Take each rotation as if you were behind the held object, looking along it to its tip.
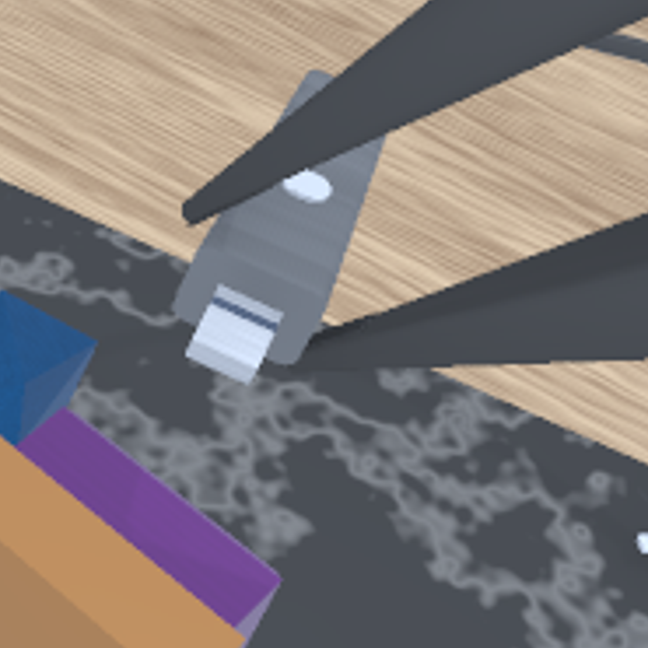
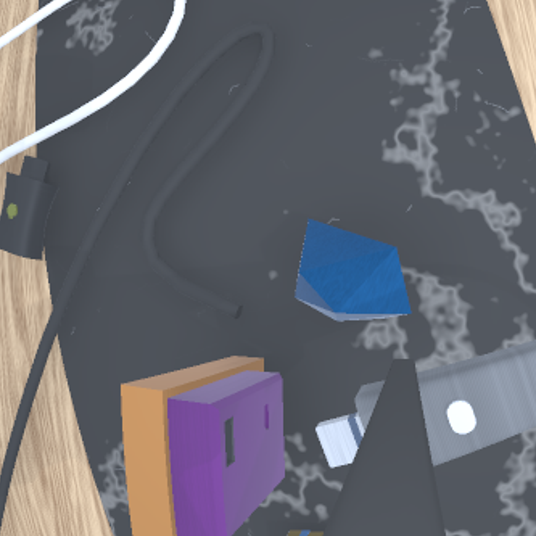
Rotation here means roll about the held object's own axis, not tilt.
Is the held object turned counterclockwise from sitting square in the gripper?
no
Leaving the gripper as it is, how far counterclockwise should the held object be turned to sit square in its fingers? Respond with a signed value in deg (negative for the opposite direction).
+29.9
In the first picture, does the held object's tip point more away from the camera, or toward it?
toward
